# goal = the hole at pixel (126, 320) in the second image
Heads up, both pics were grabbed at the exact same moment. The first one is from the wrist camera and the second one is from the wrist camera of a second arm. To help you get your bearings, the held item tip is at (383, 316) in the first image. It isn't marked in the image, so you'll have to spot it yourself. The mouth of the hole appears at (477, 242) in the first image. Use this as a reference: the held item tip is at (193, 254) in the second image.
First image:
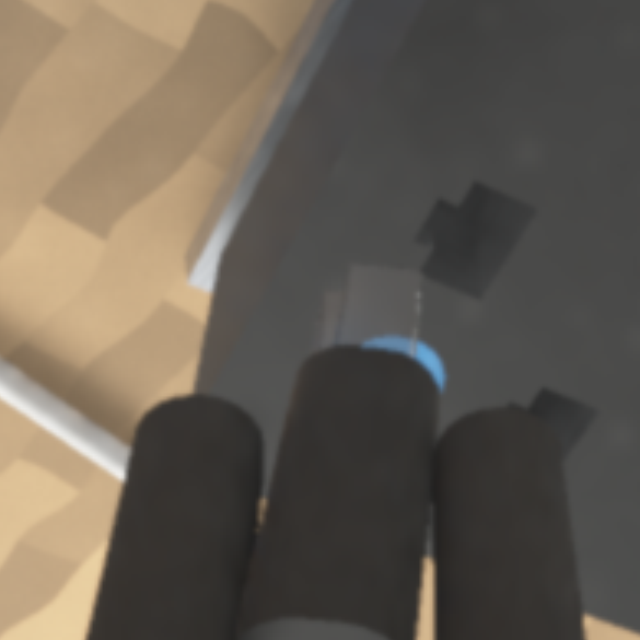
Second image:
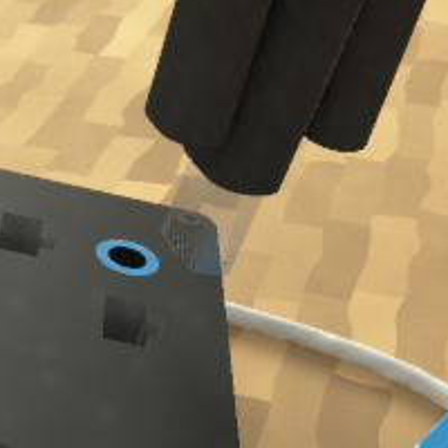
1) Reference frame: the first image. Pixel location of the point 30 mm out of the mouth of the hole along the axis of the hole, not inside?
(491, 435)

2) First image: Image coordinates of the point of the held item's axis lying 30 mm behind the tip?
(345, 542)

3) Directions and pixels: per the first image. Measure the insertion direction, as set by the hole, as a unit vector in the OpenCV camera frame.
[-0.03, -0.54, 0.84]

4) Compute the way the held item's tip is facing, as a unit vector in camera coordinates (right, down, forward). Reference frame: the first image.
[0.05, -0.54, 0.84]

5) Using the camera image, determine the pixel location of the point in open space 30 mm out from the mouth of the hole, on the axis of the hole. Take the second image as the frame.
(179, 150)

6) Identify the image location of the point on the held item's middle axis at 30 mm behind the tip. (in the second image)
(267, 76)

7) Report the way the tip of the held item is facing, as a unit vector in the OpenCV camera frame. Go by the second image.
[-0.27, 0.81, 0.52]

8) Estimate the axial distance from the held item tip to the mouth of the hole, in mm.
11.0 mm

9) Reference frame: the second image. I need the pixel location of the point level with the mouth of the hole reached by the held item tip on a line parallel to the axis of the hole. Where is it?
(173, 312)

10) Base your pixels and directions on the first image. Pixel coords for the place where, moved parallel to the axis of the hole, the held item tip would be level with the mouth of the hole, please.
(384, 253)

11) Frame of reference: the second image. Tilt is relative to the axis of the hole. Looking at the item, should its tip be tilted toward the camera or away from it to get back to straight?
away

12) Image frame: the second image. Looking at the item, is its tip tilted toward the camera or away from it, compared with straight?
toward

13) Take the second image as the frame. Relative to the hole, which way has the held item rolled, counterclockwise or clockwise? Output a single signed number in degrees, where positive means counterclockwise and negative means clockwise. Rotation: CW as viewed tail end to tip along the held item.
23

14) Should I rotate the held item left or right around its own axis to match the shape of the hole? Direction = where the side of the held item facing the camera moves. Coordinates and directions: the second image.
Left

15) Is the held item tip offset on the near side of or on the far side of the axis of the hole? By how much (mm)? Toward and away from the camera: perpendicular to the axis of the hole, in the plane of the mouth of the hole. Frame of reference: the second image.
Far side, 6.6 mm

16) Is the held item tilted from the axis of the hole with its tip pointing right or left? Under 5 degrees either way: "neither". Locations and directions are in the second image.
neither

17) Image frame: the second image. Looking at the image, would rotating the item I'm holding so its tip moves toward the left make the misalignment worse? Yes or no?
Yes
